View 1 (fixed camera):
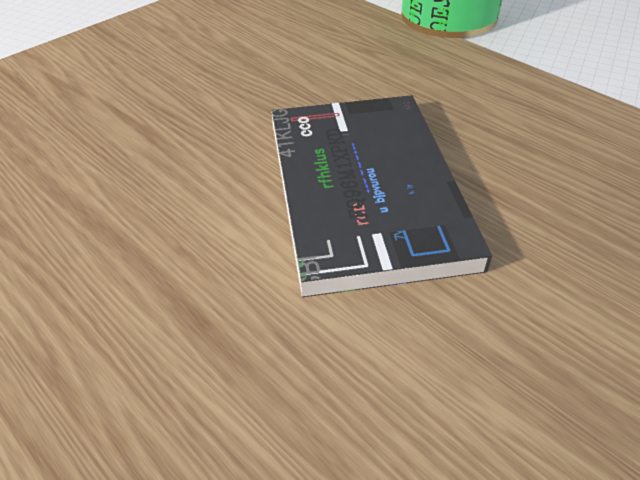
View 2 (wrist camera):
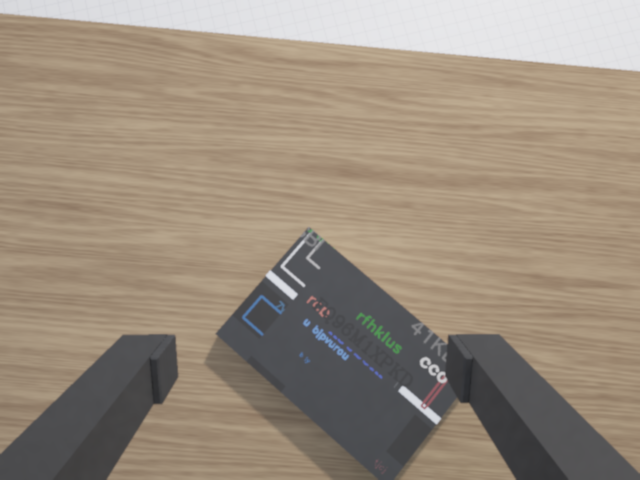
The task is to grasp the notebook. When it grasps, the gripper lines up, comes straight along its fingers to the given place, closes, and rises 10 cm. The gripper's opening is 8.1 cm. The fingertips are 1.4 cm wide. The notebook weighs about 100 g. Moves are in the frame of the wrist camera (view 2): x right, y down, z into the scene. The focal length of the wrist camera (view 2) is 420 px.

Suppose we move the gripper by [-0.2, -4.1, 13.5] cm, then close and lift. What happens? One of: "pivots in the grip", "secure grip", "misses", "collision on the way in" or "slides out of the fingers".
slides out of the fingers
